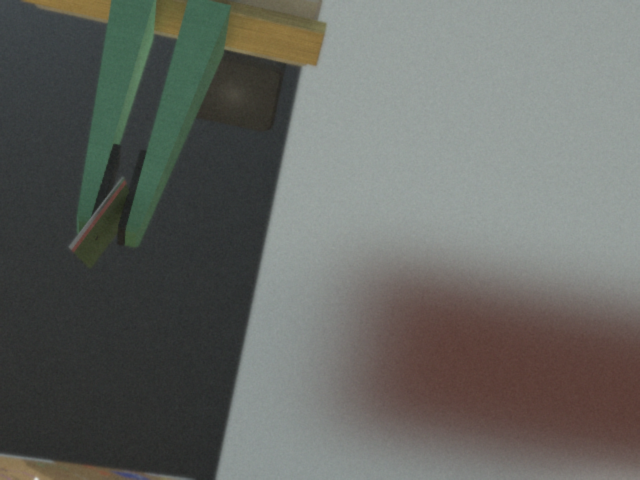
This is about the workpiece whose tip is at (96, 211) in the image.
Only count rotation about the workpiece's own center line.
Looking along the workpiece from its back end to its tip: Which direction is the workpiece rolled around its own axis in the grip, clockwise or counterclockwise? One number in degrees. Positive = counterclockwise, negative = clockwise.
+24

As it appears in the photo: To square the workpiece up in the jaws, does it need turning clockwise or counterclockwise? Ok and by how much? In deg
24° counterclockwise
